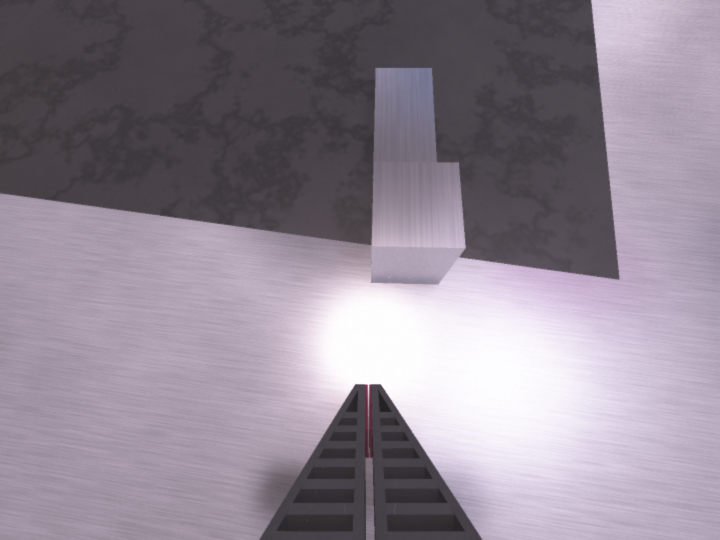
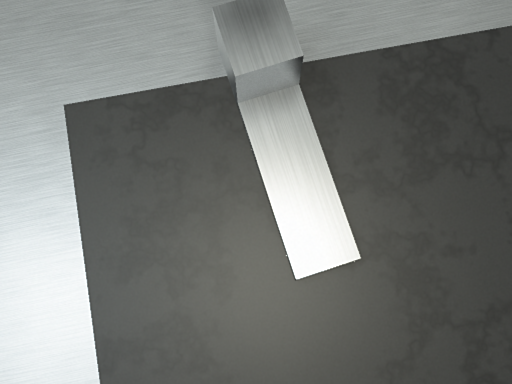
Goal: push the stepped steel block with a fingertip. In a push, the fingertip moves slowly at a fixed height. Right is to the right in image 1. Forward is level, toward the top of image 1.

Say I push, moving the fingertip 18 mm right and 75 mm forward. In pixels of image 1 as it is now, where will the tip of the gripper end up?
(405, 224)

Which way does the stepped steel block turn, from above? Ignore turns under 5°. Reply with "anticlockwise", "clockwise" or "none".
none

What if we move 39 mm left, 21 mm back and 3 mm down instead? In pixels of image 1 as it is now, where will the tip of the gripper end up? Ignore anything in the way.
(267, 455)

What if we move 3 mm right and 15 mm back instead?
(377, 440)
